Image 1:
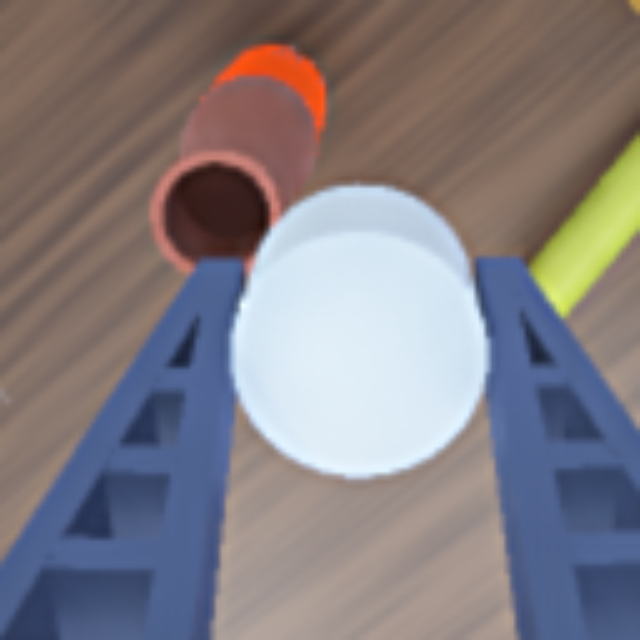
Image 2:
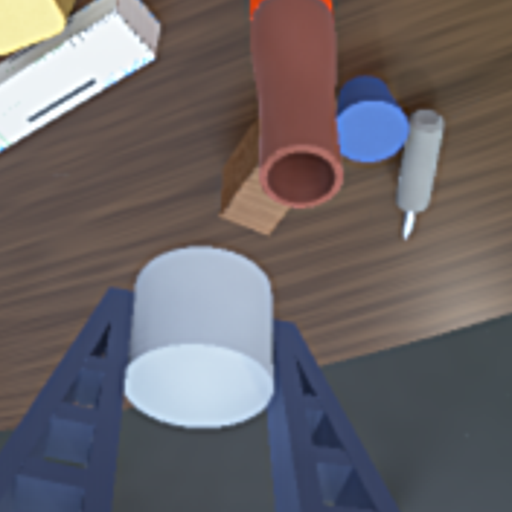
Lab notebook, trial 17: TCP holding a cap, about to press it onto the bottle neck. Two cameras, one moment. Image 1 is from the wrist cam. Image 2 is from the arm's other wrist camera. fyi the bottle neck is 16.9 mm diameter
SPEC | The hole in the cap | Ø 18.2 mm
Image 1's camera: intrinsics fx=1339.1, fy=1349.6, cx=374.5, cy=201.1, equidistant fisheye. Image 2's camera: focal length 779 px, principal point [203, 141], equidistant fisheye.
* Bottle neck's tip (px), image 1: [216, 216]
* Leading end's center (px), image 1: [361, 294]
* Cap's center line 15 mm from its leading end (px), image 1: [359, 342]
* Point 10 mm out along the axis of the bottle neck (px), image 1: [207, 234]
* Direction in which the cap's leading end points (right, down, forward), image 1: [0.00, -0.22, 0.98]
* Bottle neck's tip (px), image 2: [301, 178]
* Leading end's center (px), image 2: [203, 292]
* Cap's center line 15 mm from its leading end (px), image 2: [198, 366]
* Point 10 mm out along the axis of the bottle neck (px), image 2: [303, 212]
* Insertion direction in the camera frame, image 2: [0.06, -0.62, 0.78]
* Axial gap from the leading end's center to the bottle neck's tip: 34.9 mm
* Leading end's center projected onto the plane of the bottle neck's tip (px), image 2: [214, 157]
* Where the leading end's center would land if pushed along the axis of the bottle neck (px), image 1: [360, 218]
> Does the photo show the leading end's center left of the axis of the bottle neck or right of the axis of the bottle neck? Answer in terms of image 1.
Right
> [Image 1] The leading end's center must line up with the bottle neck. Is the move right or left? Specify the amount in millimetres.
Left, 18.1 mm
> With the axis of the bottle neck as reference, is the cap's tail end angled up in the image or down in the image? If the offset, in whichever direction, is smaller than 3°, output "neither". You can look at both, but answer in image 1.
neither
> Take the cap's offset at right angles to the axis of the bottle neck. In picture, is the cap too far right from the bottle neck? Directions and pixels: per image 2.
No
